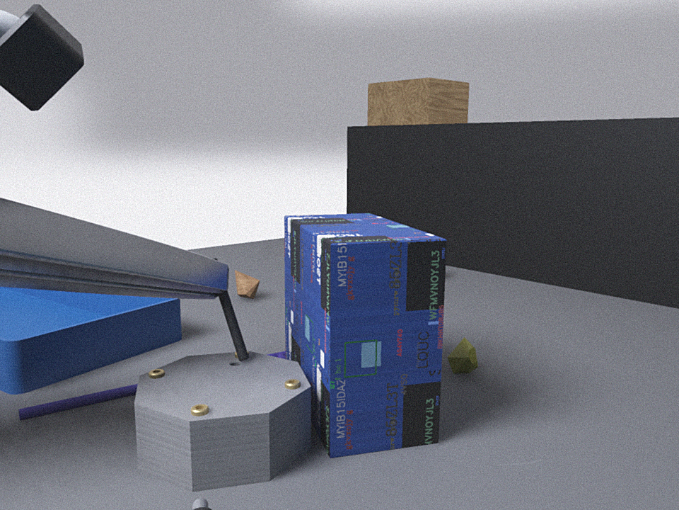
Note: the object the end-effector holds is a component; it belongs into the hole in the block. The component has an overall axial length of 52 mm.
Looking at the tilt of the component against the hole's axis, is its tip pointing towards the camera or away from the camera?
Towards
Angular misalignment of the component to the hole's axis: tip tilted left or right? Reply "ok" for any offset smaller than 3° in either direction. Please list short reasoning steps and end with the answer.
Tip at x=244, y=359
30 mm back along its center line: x=225, y=301
If it were straight, that would be at x=242, y=299
The difference has a component of 17.7 px left
At about 2.12 px/mm, that's 17.7 / 2.12 = 8.3 mm
Its back end leans asin(8.3 / 30) = 16° that way, so its tip points right
Final answer: Right
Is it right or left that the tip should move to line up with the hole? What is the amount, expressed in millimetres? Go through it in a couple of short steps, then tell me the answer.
Tip at x=244, y=359, hole at x=235, y=363
Gap along the axis ≈ 1.1 mm
Pushed straight in, it lands at x=244, y=362
Its miss has a component of 8.5 px right
Scale that way ≈ 2.12 px/mm
Offset = 8.5 / 2.12 = 4.0 mm
Final answer: 4.0 mm left
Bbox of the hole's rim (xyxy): [230, 361, 241, 365]
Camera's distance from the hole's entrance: 29.0 cm
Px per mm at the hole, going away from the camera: 0.8
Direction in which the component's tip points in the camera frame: [0.33, 0.93, -0.16]
